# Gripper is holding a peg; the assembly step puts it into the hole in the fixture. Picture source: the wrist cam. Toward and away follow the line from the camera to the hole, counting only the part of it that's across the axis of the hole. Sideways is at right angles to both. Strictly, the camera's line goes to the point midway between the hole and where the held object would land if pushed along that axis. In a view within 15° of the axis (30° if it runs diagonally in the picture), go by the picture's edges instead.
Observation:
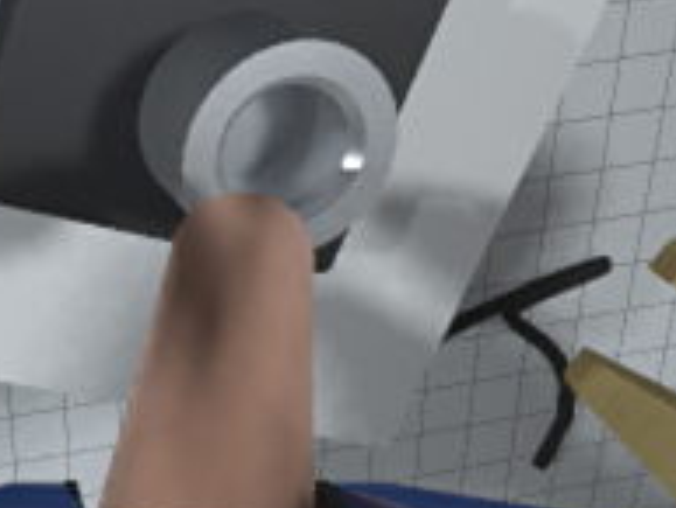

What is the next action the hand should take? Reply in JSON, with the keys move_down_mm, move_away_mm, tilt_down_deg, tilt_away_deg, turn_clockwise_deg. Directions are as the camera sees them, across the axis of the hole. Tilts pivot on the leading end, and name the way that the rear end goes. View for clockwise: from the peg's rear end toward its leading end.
{"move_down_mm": -18.1, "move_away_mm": 3.5, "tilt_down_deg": -16, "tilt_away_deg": 20, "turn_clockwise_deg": 0}
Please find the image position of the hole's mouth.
(291, 153)
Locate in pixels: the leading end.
(240, 257)
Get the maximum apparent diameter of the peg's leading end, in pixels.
141 px
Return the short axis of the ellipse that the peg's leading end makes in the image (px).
127 px
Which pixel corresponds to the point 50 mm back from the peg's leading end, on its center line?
(220, 408)
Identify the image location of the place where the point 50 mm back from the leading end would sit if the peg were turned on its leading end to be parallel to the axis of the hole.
(397, 414)
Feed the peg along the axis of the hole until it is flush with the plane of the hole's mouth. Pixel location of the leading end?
(205, 221)
